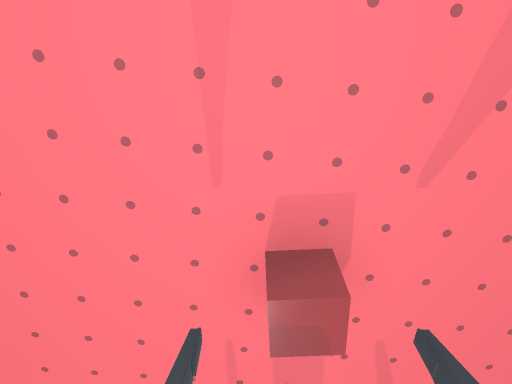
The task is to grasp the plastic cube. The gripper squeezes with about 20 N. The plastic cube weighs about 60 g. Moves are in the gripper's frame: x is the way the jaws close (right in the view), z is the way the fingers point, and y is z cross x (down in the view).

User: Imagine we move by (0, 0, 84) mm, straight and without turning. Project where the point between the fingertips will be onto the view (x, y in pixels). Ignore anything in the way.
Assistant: (289, 233)

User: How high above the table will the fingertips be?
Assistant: -28 mm

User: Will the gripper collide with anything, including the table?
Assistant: Yes.

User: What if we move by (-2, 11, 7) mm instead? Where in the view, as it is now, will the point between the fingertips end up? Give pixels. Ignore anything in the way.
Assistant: (301, 338)
